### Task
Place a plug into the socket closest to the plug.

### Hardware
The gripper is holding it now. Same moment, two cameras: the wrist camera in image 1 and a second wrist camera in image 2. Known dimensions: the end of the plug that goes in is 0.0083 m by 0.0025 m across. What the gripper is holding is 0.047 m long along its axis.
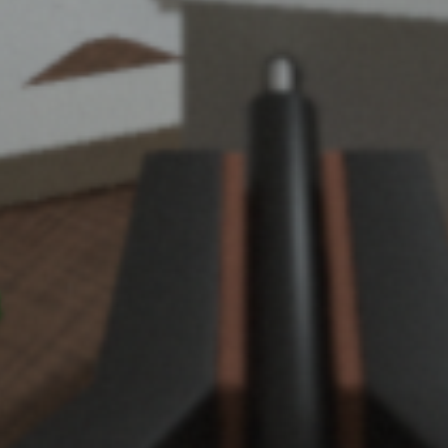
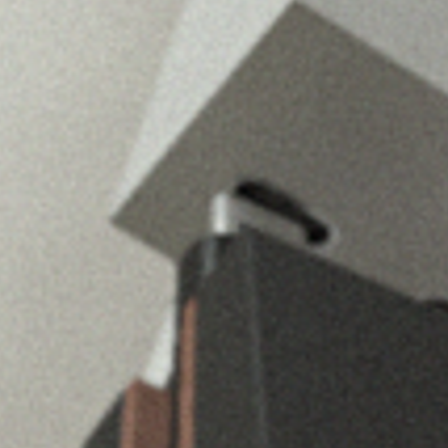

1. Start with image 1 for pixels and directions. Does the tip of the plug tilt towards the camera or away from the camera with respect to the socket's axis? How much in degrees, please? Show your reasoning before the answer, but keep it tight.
If it were straight, the plug would be seen about 33° from end-on
It's seen about 41° from end-on
Its rear end leans 41 - 33 = 8° away from the camera, so its tip points towards the camera
Final answer: towards, 8°
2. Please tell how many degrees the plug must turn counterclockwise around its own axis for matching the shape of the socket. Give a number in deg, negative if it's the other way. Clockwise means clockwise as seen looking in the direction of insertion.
-3
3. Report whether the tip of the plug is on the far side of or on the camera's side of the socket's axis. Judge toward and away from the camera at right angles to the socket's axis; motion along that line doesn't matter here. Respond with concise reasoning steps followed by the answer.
Image 1: tip at (280, 89), socket at (282, 94)
Image 2: tip at (257, 218), socket at (281, 213)
Let g be the gap along the axis, d the offset away from image 1's camera, and s the offset to the right in image 1
s ≈ -0.3 mm
In image 1 it looks -0.5 mm out along the axis: 0.55 g + 0.83 d = -0.5
In image 2 it looks -1.8 mm across the axis (right is positive): 0.87 d + 0.49 s = -1.8
Solving: g = 2.0 mm, d = -1.9 mm
Final answer: camera's side
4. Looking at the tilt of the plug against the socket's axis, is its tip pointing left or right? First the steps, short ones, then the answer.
Tip at (280, 89)
30 mm back along its center line: (287, 332)
If it were straight, that would be at (247, 290)
The difference has a component of 47.3 px right
At about 12.22 px/mm, that's 47.3 / 12.22 = 3.9 mm
Its rear end leans asin(3.9 / 30) = 7° that way, so its tip points left
Final answer: left
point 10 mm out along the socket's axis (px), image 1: (273, 150)
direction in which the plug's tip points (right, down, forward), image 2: [0.06, -0.50, 0.87]
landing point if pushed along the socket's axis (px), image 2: (261, 201)
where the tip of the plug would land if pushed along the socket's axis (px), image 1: (282, 79)
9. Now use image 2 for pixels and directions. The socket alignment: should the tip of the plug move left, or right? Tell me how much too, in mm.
right, 1.8 mm
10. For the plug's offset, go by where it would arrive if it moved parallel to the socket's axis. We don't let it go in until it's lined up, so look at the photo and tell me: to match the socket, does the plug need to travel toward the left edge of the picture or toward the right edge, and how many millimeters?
Toward the right edge, 1.8 mm
